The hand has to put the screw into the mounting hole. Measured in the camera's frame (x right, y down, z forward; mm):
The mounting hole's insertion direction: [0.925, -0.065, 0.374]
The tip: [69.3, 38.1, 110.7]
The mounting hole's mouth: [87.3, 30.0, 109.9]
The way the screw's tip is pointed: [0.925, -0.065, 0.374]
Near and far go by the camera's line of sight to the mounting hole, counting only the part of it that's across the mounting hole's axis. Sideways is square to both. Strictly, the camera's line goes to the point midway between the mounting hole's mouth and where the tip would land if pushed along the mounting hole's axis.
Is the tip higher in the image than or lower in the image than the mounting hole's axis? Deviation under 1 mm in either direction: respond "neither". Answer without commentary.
lower

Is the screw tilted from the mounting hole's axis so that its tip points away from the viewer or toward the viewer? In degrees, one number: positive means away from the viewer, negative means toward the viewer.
0

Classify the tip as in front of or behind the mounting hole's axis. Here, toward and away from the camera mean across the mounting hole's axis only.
behind
